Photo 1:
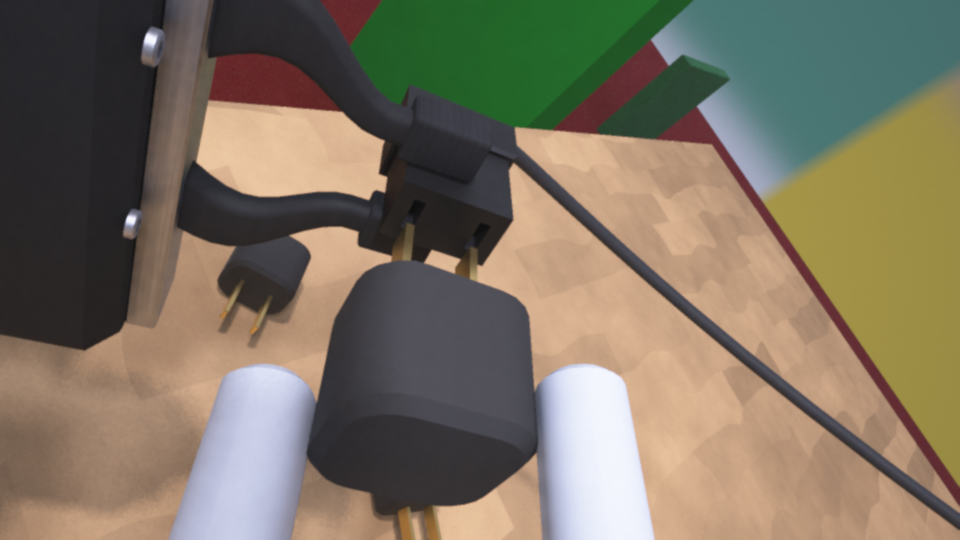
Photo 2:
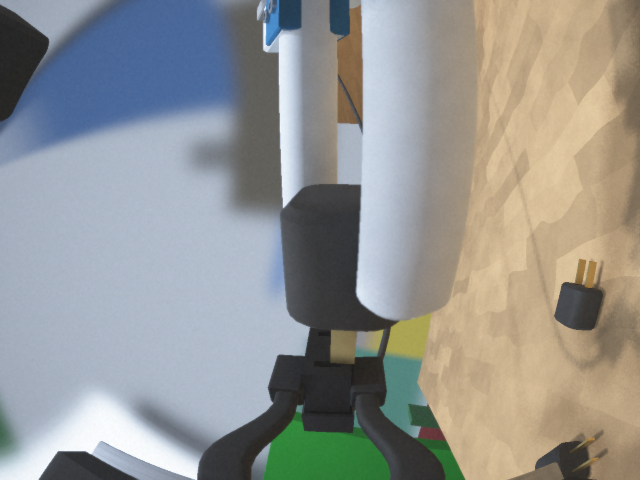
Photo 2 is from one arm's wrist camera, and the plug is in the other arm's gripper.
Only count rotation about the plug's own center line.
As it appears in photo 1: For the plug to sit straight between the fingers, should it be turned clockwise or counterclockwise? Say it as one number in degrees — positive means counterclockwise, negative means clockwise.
28
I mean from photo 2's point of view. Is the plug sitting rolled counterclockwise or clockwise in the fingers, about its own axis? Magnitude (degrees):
Clockwise, 28°
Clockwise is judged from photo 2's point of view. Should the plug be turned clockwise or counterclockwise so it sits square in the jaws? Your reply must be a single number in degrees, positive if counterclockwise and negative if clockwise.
28
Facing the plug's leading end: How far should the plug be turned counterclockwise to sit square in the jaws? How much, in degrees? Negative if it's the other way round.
-28
